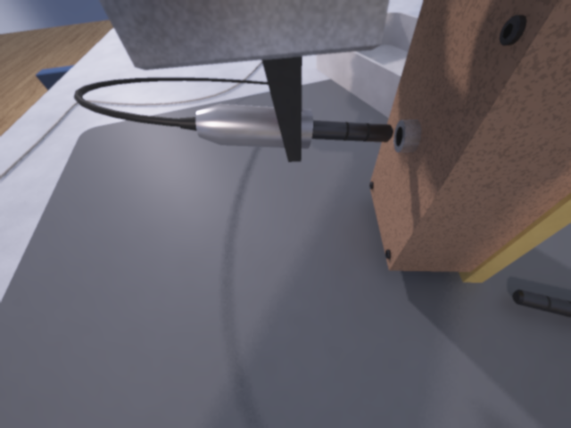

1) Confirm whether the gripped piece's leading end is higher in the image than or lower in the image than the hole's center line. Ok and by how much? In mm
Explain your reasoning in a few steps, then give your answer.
Tip at [389, 133], hole at [399, 136]
Gap along the axis ≈ 2.6 mm
Pushed straight in, it lands at [397, 133]
Its miss has a component of 3.3 px up in the image
Scale that way ≈ 2.94 px/mm
Offset = 3.3 / 2.94 = 1.1 mm
So: Higher, 1.1 mm

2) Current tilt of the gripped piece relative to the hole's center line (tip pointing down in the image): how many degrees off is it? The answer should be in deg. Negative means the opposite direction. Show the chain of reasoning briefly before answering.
Tip at [389, 133]
50 mm back along its center line: [251, 126]
If it were straight, that would be at [254, 138]
The difference has a component of 10.9 px up in the image
At about 2.91 px/mm, that's 10.9 / 2.91 = 3.7 mm
Its back end leans asin(3.7 / 50) = 4° that way, so its tip points down in the image
So: 4

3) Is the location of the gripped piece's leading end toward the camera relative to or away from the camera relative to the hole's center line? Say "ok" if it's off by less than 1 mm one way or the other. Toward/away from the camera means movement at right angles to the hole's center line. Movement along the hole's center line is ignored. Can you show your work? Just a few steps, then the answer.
Tip at [389, 133], hole at [399, 136]
Gap along the axis ≈ 2.6 mm
Pushed straight in, it lands at [397, 133]
Its miss has a component of 2.3 px away from the camera
Scale that way ≈ 1.02 px/mm
Offset = 2.3 / 1.02 = 2.3 mm
So: Away

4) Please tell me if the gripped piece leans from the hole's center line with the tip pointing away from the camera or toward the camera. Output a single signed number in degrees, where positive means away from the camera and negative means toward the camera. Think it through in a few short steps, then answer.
If it were straight, the gripped piece would be seen about 72° from end-on
It's seen about 62° from end-on
Its back end leans 72 - 62 = 10° toward the camera, so its tip points away from the camera
So: 10

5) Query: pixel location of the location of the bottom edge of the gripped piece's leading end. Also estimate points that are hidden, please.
[388, 139]

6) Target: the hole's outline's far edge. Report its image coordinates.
[395, 136]

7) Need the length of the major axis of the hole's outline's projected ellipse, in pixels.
20 px

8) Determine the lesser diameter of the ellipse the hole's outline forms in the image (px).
7 px

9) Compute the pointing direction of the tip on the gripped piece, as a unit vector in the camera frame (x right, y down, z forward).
[0.99, 0.01, 0.10]

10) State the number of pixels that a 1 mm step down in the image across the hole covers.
3.0

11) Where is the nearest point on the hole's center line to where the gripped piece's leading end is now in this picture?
[391, 136]
